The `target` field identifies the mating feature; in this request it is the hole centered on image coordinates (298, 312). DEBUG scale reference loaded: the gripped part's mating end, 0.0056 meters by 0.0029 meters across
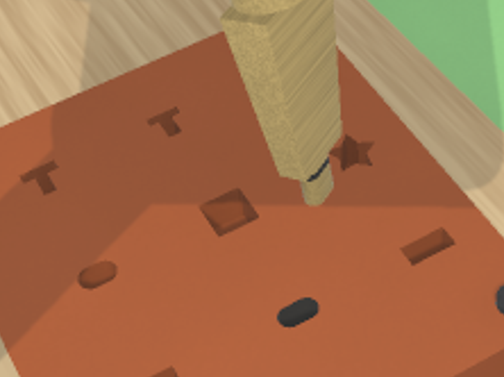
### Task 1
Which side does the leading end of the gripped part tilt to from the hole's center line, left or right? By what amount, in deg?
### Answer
right, 5°
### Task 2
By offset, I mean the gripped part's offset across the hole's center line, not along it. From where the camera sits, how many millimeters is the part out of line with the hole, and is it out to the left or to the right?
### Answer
5 mm, to the right
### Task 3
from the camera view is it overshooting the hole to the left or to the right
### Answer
to the right
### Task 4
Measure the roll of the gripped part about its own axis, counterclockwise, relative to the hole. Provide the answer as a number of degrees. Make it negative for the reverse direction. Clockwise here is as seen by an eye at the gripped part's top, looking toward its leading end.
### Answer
33
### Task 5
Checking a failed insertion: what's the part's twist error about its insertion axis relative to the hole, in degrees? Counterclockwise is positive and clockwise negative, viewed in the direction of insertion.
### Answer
33°
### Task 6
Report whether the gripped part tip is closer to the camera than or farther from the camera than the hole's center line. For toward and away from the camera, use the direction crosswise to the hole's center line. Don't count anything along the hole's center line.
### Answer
farther
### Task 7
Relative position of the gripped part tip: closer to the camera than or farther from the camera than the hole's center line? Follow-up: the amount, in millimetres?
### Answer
farther, 12 mm
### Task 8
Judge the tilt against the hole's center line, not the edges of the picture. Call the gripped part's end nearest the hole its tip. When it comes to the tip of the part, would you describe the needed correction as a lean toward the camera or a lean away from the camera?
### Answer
Away
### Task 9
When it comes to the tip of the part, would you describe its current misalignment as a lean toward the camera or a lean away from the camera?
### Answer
Toward
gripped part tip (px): (319, 193)
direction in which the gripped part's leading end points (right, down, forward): [0.16, 0.68, 0.72]
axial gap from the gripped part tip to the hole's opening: 11 mm
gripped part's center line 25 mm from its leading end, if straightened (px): (308, 61)
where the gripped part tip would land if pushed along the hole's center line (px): (323, 241)
